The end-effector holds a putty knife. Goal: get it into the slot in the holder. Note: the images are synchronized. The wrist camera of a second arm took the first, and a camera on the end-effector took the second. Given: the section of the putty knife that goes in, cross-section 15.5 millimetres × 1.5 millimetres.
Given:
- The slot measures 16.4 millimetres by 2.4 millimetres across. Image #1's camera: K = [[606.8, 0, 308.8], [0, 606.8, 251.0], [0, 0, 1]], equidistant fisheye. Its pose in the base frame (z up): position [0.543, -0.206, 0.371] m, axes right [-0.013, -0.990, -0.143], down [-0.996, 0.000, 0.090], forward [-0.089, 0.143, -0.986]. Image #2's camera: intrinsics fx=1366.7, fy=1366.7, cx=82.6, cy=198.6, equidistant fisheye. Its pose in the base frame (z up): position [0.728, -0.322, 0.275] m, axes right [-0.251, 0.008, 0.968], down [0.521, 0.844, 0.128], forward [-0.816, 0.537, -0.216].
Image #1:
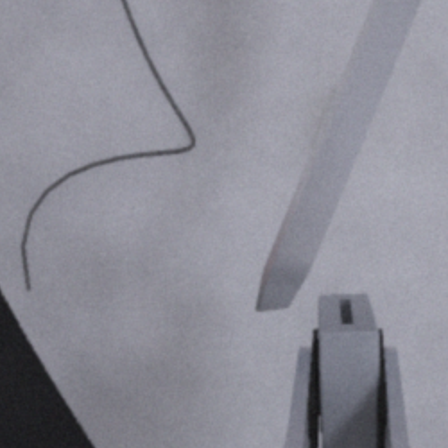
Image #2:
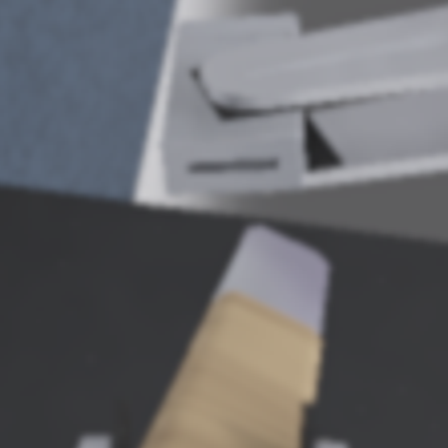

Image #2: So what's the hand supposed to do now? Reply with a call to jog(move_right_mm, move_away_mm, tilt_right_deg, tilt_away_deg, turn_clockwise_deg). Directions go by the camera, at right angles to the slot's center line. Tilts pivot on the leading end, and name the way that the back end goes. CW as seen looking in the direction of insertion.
jog(-10.5, -13.6, 4, 24, -28)
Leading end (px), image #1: (272, 309)
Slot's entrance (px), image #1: (346, 311)
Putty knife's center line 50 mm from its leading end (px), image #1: (373, 61)
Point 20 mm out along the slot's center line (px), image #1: (344, 215)
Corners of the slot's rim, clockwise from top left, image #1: (339, 299), (349, 299), (354, 324), (341, 324)
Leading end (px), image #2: (289, 242)
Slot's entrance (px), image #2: (232, 166)
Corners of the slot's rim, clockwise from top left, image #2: (186, 162), (278, 158), (278, 169), (188, 174)
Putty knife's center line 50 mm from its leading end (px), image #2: (271, 304)
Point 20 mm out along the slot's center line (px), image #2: (229, 227)
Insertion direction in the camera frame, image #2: [0.12, -0.53, 0.84]
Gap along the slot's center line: 3.9 mm
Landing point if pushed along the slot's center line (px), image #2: (289, 230)
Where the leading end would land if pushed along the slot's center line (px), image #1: (273, 328)
